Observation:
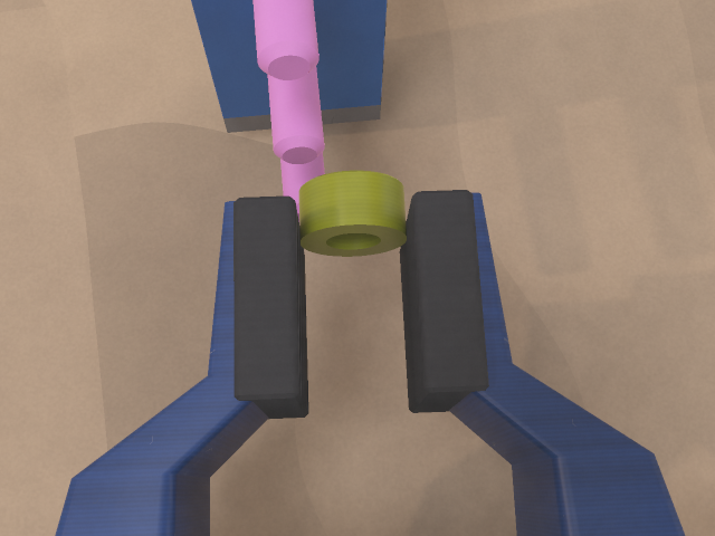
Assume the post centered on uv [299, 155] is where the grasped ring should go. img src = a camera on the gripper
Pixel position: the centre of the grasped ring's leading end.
[351, 189]
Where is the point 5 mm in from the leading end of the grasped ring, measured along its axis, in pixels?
[352, 224]
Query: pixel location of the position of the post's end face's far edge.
[301, 164]
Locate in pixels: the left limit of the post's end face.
[282, 157]
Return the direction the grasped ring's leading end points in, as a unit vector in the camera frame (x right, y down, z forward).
[-0.04, -0.96, 0.26]
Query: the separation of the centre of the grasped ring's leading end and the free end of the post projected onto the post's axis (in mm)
2.8
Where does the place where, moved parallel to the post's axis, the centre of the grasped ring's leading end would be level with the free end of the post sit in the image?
[349, 171]
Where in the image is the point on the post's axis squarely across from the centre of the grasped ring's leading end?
[301, 174]
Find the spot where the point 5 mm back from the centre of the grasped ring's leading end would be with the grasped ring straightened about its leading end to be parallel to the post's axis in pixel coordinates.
[355, 222]
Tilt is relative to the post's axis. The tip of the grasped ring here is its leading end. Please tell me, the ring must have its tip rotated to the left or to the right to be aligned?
To the left.
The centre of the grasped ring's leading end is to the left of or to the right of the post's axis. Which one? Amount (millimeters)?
6.4 mm right
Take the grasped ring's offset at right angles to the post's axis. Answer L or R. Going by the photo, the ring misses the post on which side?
R
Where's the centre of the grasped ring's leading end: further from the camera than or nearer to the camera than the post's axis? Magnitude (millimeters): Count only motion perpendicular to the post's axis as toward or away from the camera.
5.7 mm further
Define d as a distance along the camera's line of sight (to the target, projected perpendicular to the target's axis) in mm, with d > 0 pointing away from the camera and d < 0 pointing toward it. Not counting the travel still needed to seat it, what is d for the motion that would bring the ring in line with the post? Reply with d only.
-5.7
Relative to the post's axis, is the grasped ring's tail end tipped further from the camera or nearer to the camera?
Further
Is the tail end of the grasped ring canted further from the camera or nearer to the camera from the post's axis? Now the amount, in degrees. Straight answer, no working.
6° further
